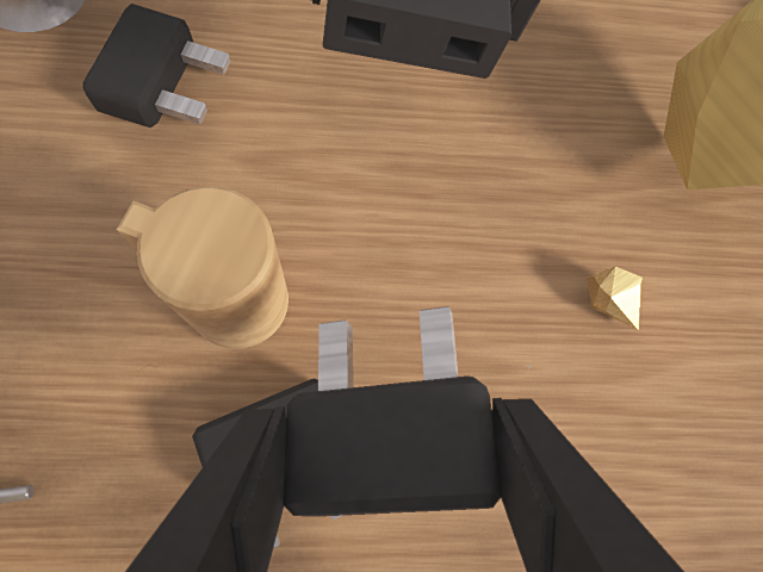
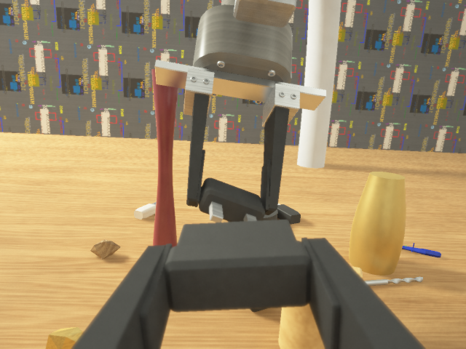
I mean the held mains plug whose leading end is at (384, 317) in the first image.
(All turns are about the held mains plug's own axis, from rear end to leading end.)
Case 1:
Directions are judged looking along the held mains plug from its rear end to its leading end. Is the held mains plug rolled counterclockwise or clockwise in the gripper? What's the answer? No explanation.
counterclockwise

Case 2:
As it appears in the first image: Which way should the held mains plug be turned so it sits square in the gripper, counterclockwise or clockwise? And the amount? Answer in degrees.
14° clockwise
